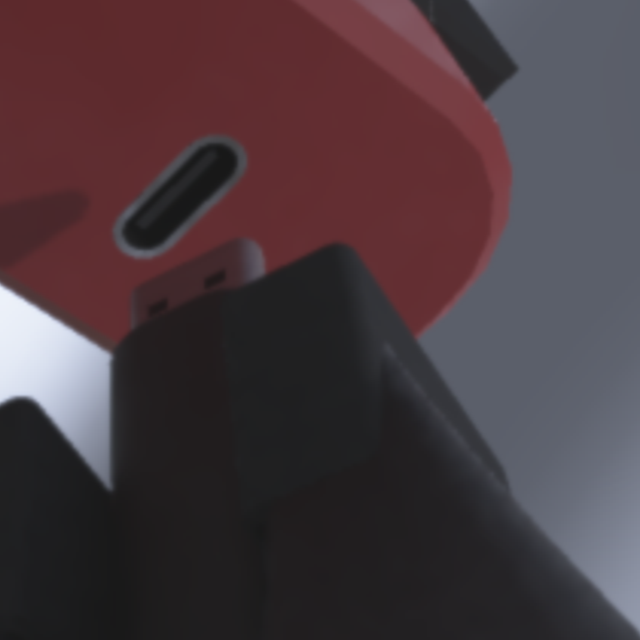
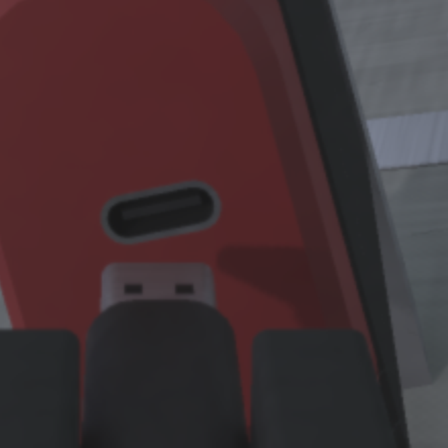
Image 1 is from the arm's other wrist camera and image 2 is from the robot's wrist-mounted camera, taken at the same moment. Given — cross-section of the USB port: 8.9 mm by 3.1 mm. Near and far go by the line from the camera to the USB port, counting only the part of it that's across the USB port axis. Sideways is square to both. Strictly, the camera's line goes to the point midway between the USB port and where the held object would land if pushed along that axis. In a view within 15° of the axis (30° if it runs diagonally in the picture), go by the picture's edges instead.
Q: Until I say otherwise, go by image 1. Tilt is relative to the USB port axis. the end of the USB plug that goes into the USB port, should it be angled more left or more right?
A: left

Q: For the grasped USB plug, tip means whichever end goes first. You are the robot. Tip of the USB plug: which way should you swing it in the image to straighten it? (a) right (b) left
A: b

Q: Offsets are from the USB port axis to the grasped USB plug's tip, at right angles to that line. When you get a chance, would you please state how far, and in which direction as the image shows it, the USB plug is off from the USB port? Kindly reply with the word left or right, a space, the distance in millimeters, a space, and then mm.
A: left 1 mm

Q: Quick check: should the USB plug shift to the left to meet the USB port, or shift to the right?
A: It should shift to the right.

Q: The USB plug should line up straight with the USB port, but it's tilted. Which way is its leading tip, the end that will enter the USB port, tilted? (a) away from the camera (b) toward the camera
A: a

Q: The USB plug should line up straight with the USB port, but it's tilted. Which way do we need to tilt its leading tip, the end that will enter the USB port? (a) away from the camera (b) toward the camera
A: b

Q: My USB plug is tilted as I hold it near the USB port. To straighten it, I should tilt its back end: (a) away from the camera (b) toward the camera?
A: a

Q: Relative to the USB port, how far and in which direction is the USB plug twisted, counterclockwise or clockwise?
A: It's twisted 16° clockwise.
